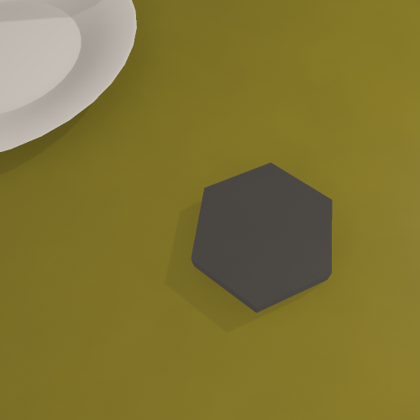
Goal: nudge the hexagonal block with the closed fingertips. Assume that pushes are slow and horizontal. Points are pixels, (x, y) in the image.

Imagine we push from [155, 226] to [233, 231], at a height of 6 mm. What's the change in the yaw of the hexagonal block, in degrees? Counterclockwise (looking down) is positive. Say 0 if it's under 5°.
0
